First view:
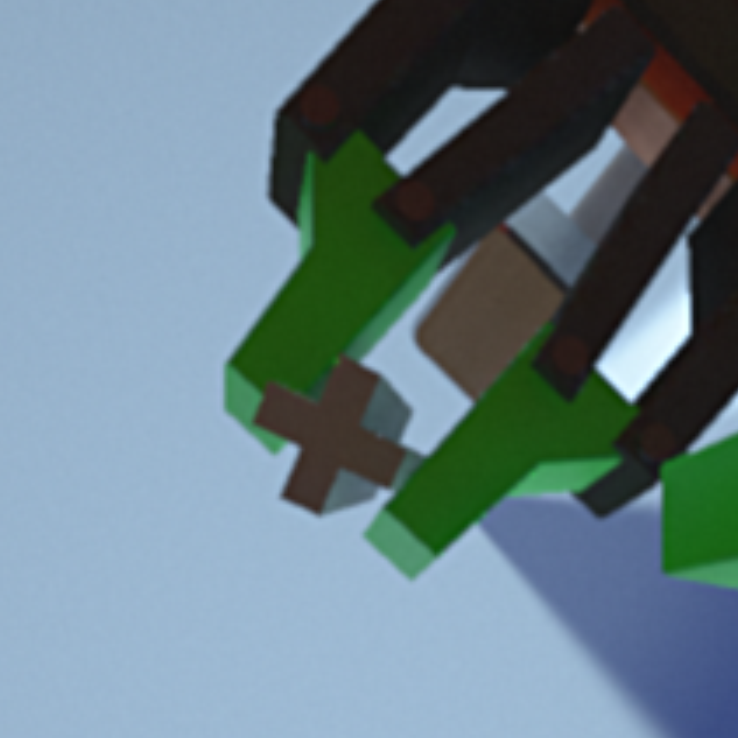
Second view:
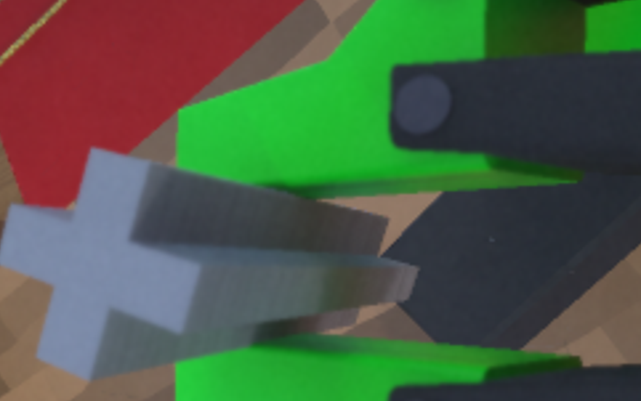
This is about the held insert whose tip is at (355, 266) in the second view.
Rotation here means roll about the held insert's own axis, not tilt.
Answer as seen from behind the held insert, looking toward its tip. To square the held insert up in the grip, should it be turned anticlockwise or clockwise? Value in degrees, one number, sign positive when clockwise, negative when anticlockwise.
-17
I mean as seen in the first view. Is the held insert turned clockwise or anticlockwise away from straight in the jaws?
Anticlockwise
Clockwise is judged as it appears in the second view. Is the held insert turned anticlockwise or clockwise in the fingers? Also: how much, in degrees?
17° clockwise
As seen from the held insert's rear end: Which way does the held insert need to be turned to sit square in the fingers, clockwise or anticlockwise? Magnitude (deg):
17° anticlockwise
